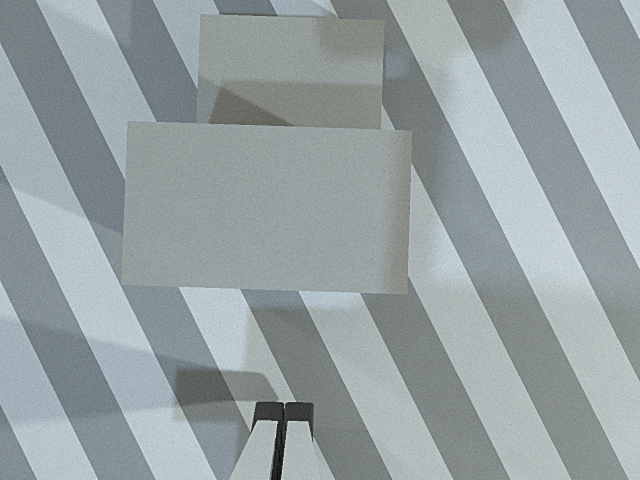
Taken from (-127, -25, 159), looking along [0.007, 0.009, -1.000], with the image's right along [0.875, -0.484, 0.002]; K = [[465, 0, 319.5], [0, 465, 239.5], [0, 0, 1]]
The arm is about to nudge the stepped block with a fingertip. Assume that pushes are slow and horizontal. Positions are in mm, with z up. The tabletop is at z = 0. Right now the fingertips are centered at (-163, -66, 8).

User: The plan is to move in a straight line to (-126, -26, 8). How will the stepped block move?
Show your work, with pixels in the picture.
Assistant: The push goes from (285, 410) to (324, 247).
In the picture, it goes mostly up.
The center of mass is at (283, 184). Projected to the push's height, it's at (288, 191).
The push's line passes right of the center of mass.
Pushing up, right of the center of mass, turns it counterclockwise.
Answer: It slides, and turns counterclockwise by about 5° (seen from above).
